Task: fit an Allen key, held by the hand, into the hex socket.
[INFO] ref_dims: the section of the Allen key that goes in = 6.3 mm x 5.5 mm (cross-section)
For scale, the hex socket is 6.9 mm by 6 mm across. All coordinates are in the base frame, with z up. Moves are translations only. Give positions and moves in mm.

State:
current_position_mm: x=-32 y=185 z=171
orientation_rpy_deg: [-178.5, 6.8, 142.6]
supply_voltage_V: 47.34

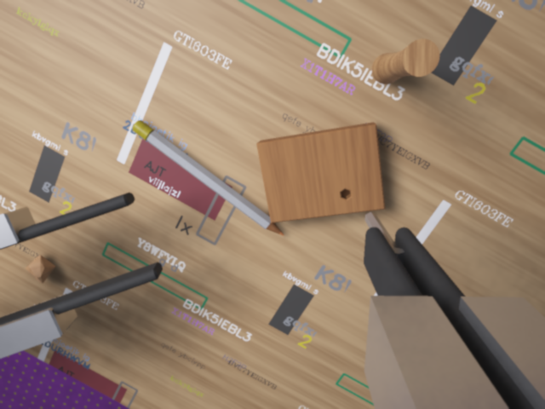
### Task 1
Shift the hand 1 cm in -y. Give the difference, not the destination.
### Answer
x=0 y=-10 z=0
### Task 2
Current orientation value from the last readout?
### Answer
[-178.5, 6.8, 142.6]
